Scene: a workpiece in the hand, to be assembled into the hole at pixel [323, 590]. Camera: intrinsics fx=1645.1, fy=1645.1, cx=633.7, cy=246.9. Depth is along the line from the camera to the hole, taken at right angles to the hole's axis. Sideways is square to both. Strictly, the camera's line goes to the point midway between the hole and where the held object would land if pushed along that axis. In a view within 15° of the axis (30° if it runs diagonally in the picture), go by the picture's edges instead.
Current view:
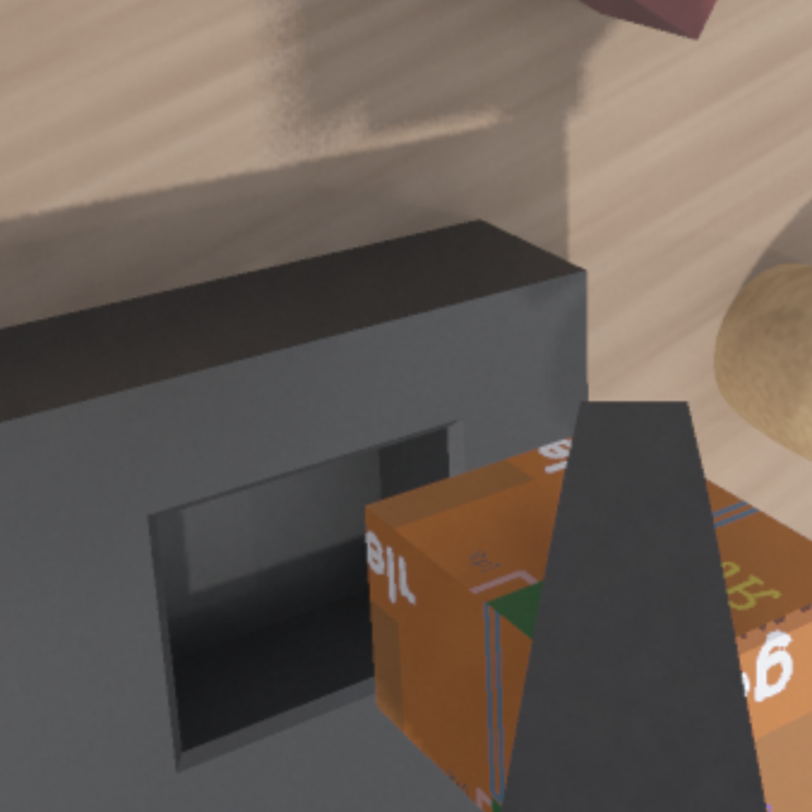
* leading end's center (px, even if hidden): (492, 557)
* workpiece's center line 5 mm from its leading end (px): (530, 586)
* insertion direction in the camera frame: [-0.60, -0.27, 0.75]
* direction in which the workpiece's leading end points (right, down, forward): [-0.61, -0.27, 0.75]
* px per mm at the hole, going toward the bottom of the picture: 11.3
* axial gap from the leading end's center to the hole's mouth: 31 mm
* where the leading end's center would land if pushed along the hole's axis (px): (305, 414)
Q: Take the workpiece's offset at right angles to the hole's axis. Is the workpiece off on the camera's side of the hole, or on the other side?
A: the camera's side
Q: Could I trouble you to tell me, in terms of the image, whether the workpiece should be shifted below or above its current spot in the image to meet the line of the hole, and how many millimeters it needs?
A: Below, 11 mm
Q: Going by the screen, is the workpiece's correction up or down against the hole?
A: The correction is down on the screen.
